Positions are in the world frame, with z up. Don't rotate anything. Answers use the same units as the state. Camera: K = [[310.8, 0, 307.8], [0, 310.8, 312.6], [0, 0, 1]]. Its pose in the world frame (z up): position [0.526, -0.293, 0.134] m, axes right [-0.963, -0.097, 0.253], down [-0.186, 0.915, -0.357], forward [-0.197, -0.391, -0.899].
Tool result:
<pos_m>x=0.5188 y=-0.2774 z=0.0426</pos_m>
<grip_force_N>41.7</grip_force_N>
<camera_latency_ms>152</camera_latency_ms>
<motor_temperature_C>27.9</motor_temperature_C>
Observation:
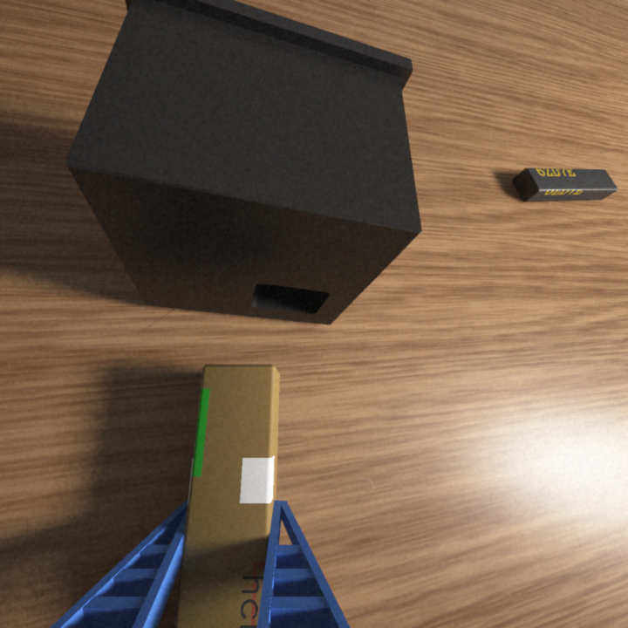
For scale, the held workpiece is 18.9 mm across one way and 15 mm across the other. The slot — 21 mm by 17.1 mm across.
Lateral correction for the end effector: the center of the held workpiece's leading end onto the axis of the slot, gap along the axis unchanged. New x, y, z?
x=0.5080 y=-0.2783 z=0.0481
